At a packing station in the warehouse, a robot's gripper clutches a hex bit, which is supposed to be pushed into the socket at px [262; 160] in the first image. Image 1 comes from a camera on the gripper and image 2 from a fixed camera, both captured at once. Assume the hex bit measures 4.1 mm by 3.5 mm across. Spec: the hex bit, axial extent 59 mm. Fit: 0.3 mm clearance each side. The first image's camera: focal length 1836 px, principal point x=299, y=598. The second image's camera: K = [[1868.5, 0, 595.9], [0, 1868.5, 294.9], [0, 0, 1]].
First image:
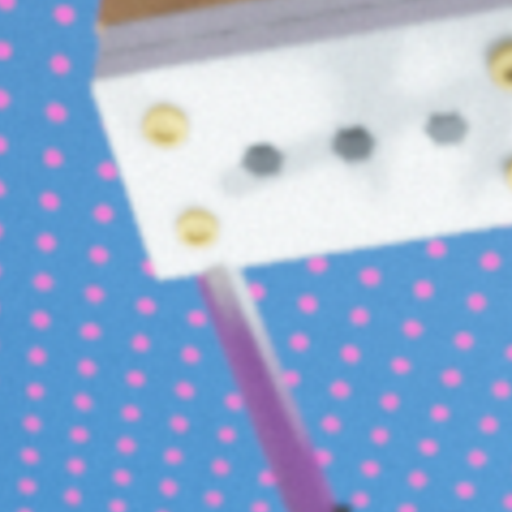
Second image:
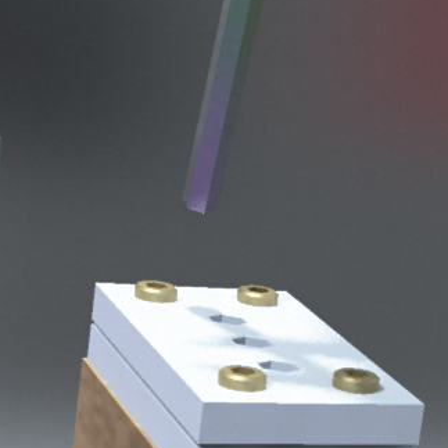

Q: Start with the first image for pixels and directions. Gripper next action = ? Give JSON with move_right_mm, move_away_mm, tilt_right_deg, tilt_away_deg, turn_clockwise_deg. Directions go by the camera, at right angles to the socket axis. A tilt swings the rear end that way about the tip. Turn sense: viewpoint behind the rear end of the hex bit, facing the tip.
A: {"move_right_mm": 3.6, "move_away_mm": -4.6, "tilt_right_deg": -16, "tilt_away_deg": 4, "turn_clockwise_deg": 1}
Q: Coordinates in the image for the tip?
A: x=217, y=275
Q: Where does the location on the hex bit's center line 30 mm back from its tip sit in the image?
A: x=303, y=487
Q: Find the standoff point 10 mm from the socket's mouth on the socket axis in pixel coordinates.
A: x=258, y=225
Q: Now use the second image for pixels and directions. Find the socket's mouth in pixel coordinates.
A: x=228, y=318
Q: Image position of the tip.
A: x=199, y=205
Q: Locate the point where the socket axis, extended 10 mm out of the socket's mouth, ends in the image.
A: x=239, y=232
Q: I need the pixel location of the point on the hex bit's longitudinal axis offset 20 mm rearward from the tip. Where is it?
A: x=234, y=43
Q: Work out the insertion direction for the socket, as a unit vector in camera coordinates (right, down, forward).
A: [-0.16, 0.96, 0.21]
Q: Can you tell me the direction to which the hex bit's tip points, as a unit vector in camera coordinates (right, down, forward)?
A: [-0.28, 0.85, 0.45]
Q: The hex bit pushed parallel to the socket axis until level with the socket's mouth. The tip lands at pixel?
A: x=187, y=306
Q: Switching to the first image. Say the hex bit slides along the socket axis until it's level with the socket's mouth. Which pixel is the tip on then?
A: x=222, y=197
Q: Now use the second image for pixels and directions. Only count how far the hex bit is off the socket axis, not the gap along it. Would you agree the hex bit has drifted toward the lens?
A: No
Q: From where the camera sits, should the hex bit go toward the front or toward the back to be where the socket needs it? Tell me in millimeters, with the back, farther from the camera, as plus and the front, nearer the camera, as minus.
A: -3.4 mm
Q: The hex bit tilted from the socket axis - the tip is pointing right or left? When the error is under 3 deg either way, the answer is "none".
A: left
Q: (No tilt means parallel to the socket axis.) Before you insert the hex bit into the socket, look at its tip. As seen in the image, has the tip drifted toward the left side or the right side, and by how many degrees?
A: The left side, 5 degrees
